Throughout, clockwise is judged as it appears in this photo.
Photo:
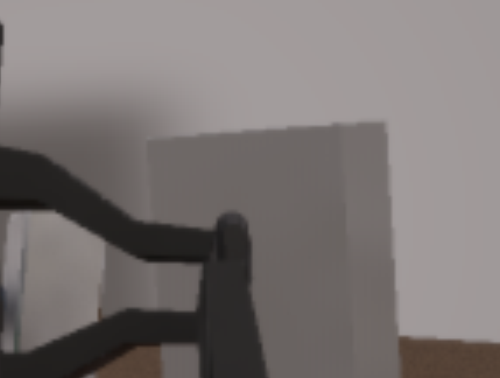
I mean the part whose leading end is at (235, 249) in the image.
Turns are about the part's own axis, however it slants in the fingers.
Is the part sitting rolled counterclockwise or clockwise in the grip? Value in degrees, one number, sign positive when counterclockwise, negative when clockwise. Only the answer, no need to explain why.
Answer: 8
